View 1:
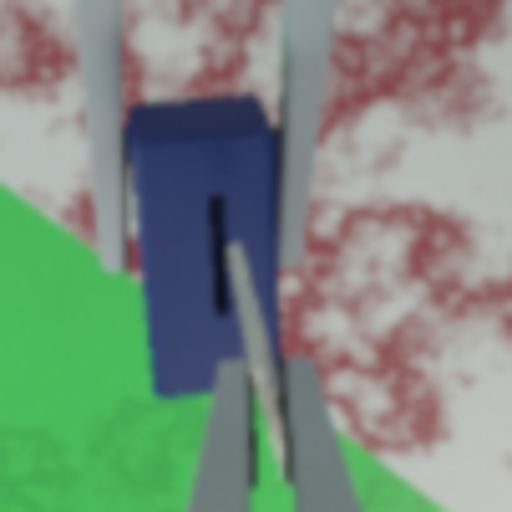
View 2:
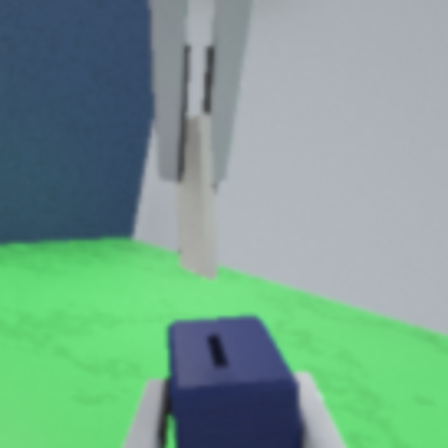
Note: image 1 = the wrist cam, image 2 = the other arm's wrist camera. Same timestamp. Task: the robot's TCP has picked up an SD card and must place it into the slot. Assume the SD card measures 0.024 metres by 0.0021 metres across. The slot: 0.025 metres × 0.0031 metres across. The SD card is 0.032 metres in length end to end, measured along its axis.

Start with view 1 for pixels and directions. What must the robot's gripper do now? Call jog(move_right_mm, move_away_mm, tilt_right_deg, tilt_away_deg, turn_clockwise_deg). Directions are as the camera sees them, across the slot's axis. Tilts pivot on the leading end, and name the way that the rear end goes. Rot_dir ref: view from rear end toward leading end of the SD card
jog(-3.4, 0.6, 2, -3, 11)
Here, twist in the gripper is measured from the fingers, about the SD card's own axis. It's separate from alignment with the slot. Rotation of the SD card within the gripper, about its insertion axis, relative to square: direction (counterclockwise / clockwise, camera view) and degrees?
counterclockwise, 11°
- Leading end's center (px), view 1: (250, 302)
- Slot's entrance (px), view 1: (219, 257)
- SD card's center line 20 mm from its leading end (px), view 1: (265, 377)
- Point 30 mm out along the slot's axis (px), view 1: (239, 349)
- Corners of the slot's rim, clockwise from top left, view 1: (207, 196), (224, 194), (231, 315), (214, 317)
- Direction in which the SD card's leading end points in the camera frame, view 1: [-0.12, -0.55, 0.83]
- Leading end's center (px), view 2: (197, 272)
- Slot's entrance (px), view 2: (216, 349)
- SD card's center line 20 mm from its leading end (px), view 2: (192, 177)
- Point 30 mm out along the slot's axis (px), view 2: (208, 214)
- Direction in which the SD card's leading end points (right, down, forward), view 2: [0.04, 0.98, 0.21]
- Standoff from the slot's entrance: 18.0 mm
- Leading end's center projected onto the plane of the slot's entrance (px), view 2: (202, 352)
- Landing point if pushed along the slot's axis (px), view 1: (237, 250)
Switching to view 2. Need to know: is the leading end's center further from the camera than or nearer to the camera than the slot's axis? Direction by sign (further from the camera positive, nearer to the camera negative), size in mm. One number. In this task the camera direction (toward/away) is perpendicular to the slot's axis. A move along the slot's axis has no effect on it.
-1.3
